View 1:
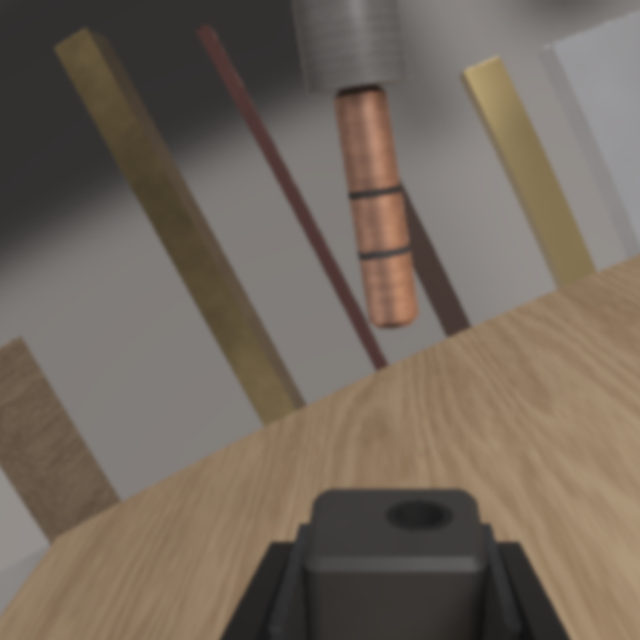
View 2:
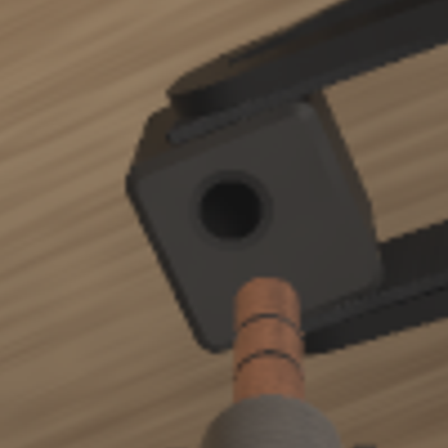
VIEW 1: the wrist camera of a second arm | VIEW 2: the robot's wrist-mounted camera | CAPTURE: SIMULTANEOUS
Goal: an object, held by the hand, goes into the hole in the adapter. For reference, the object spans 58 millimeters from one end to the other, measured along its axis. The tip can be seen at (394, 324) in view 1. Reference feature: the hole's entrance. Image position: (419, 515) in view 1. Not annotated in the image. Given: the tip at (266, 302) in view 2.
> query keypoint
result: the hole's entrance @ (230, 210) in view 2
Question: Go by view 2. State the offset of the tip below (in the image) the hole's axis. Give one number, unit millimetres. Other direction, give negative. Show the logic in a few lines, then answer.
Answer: Tip at (266, 302), hole at (230, 210)
Gap along the axis ≈ 28.5 mm
Pushed straight in, it lands at (269, 227)
Its miss has a component of 16.0 px toward the bottom of the picture
Scale that way ≈ 8.51 px/mm
Offset = 16.0 / 8.51 = 1.9 mm
Final answer: 1.9
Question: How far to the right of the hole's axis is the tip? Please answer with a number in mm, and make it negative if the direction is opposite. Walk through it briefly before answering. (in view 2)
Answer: Tip at (266, 302), hole at (230, 210)
Gap along the axis ≈ 28.5 mm
Pushed straight in, it lands at (269, 227)
Its miss has a component of 38.7 px right
Scale that way ≈ 8.89 px/mm
Offset = 38.7 / 8.89 = 4.4 mm
Final answer: 4.4
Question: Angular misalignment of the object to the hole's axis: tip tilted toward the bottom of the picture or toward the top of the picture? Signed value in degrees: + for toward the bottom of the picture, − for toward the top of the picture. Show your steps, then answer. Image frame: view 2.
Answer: Tip at (266, 302)
20 mm back along its center line: (269, 400)
If it were straight, that would be at (264, 370)
The difference has a component of 30.9 px toward the bottom of the picture
At about 10.65 px/mm, that's 30.9 / 10.65 = 2.9 mm
Its tail end leans asin(2.9 / 20) = 8° that way, so its tip points toward the top of the picture
Final answer: -8
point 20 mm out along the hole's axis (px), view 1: (421, 380)
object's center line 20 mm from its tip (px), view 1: (370, 167)
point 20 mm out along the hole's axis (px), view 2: (225, 259)
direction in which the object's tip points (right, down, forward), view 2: [0.01, -0.61, 0.79]
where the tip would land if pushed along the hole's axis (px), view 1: (394, 526)
